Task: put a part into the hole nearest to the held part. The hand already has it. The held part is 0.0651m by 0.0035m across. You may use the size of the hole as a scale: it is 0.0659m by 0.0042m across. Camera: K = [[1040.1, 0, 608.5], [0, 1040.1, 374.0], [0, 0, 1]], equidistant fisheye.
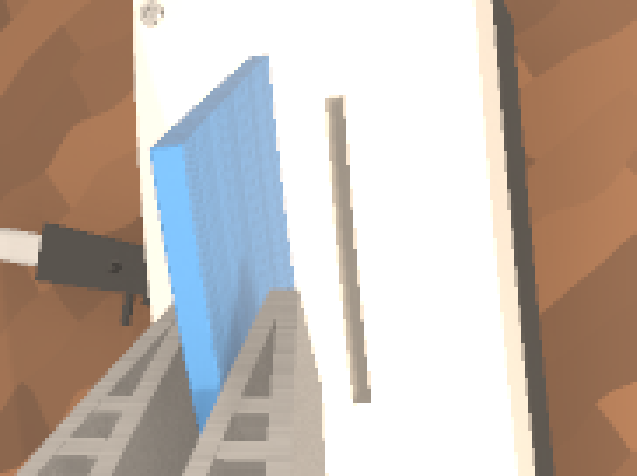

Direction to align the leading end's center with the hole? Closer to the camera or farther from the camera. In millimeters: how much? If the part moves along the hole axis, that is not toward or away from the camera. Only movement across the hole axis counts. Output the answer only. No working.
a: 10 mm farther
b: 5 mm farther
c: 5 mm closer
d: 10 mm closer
c
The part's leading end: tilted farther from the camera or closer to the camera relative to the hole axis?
farther
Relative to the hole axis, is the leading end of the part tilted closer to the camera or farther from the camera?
farther
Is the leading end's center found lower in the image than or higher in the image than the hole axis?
higher
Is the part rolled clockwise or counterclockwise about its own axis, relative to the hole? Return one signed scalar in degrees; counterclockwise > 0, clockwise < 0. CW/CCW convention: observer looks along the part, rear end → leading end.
-2.0
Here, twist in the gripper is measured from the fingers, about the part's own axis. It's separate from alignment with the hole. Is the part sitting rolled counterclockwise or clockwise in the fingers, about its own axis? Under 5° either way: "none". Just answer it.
none
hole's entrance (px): (346, 248)
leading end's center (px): (279, 230)
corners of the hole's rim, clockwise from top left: (325, 97), (344, 95), (371, 402), (353, 403)
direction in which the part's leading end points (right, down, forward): [-0.21, -0.40, 0.89]
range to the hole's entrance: 22.3 cm
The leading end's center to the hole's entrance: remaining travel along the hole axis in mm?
Hard to tell at this size: roughly 15 to 38 mm. A closer look would help.
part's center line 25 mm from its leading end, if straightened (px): (228, 225)
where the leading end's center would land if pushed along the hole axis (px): (327, 236)
